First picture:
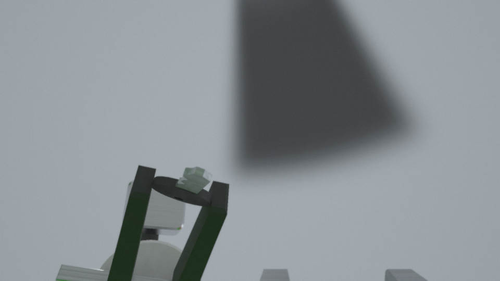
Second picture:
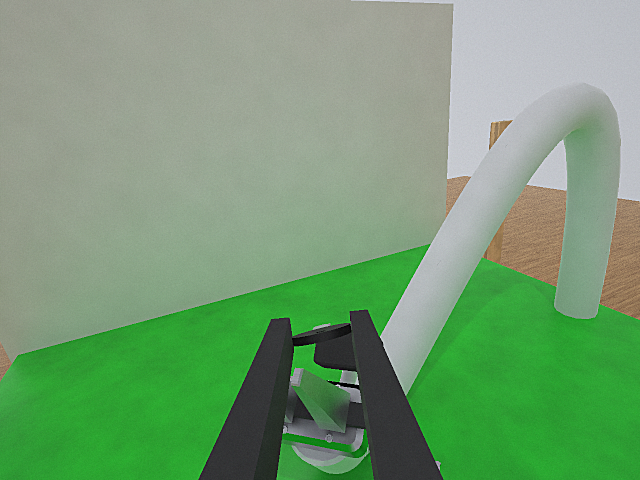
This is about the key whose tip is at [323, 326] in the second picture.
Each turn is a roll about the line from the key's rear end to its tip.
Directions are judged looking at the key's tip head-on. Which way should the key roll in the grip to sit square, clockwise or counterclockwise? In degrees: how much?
Counterclockwise, 8°
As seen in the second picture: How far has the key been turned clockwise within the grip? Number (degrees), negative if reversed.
-8
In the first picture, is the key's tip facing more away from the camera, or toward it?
Toward
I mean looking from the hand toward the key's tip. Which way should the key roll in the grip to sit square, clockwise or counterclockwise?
Clockwise
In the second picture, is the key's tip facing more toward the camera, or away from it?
Away
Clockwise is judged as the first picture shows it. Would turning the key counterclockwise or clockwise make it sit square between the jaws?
Counterclockwise
